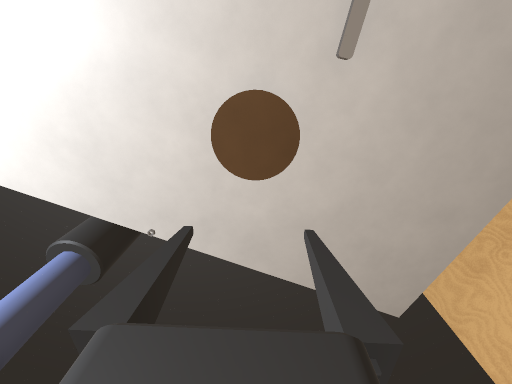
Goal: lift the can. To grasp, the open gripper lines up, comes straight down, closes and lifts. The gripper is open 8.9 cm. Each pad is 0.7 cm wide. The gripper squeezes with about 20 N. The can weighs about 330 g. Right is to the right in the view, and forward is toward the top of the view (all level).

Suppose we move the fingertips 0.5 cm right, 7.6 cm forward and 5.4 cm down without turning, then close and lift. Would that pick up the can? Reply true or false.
true

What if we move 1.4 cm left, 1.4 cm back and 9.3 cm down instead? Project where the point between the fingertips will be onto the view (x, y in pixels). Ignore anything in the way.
[241, 197]

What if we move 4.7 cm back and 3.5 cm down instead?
[251, 251]
